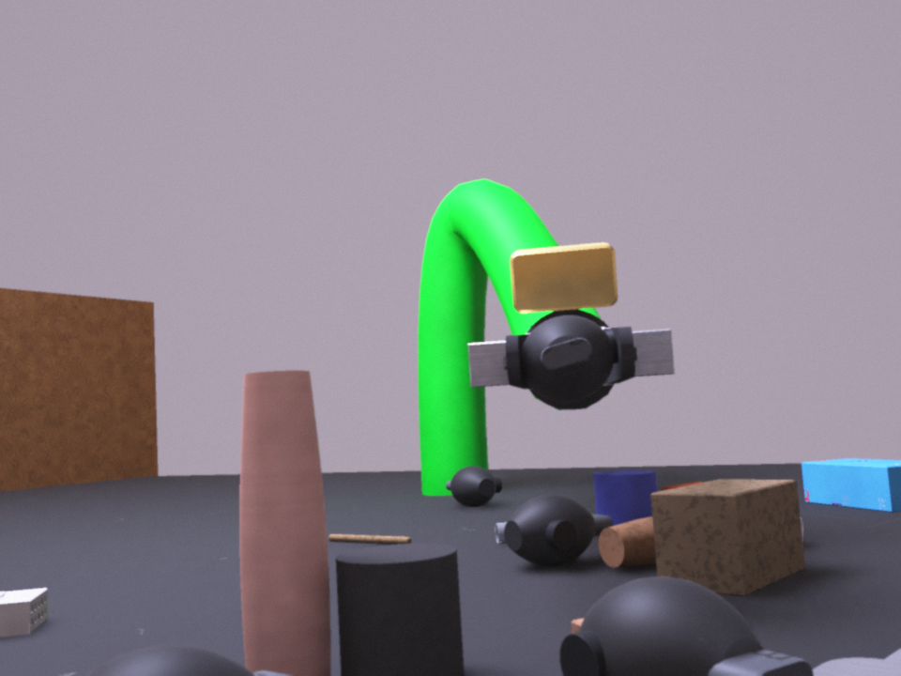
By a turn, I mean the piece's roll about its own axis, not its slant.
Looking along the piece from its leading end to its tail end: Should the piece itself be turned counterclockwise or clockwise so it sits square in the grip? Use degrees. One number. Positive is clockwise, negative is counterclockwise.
13
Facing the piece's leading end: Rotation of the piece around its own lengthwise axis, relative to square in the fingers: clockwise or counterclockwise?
Counterclockwise
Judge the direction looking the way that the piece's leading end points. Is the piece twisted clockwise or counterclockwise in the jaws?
Clockwise
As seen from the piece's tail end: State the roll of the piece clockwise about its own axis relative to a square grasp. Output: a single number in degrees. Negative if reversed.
13
